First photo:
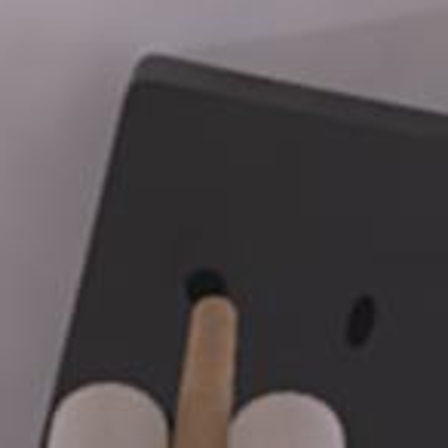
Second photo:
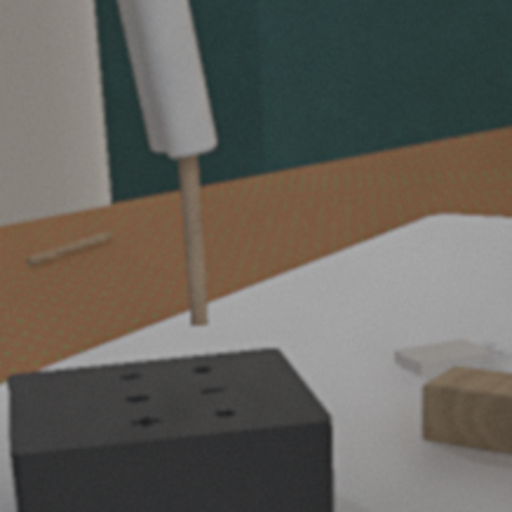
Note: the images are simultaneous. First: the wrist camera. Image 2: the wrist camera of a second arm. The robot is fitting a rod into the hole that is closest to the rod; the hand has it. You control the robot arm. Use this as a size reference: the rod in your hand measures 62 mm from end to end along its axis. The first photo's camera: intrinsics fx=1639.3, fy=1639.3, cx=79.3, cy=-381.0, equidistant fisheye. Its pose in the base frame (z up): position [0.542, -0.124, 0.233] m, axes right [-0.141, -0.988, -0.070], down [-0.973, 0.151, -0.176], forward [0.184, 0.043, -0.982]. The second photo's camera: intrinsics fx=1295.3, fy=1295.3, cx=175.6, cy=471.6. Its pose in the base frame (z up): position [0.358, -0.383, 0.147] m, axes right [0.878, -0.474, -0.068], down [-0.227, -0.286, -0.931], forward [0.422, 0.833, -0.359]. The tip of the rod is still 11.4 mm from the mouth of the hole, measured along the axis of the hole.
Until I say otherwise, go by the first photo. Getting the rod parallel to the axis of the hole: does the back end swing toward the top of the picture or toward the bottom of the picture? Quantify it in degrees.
0 degrees
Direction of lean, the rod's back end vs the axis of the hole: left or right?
Left
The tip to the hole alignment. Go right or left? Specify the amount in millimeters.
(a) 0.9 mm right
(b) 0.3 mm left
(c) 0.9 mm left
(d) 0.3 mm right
c
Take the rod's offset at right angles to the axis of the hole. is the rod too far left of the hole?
no
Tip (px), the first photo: (214, 317)
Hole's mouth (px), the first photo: (204, 290)
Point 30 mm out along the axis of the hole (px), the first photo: (206, 365)
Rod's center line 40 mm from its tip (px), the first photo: (201, 438)
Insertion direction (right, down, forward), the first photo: [0.07, 0.18, 0.98]
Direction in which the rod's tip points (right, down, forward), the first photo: [0.10, 0.18, 0.98]
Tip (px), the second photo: (199, 324)
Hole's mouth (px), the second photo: (201, 369)
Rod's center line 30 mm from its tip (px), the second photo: (190, 196)
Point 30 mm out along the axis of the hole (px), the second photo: (193, 245)
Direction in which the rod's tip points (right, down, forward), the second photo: [0.08, 0.94, 0.33]
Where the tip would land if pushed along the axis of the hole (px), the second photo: (202, 370)
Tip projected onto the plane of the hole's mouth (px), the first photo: (213, 291)
